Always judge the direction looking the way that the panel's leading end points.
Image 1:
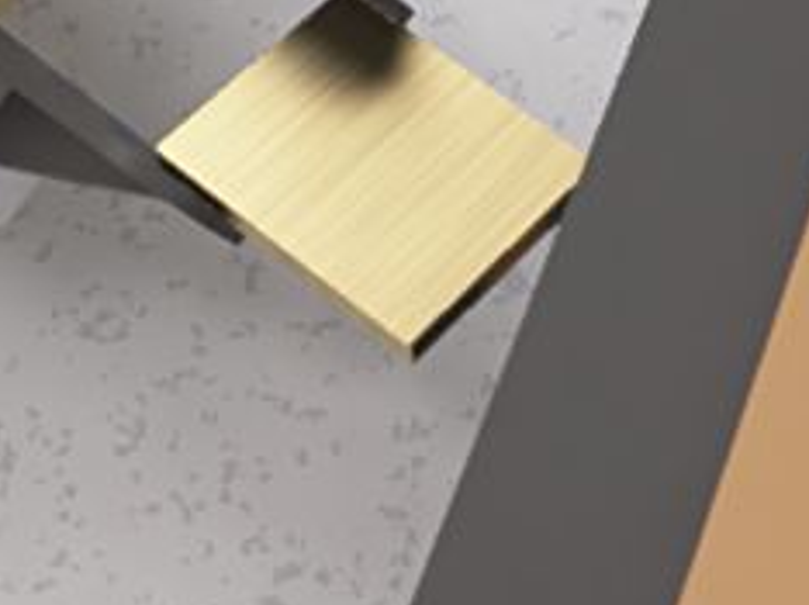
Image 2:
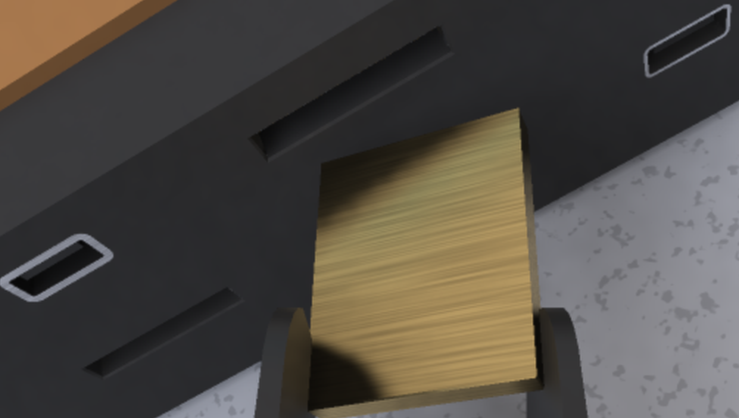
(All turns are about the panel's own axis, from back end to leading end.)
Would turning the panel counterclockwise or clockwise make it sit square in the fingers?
clockwise

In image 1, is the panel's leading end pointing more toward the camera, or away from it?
toward

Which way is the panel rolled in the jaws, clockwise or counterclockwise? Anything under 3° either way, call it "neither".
counterclockwise

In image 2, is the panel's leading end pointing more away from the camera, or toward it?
away
